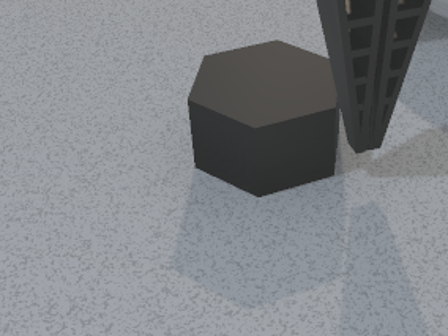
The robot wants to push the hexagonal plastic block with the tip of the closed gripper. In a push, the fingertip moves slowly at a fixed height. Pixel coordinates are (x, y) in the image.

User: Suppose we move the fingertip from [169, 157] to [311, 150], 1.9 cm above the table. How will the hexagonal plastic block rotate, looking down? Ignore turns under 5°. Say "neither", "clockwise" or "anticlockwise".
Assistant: anticlockwise

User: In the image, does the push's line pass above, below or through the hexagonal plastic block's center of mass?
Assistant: Below it
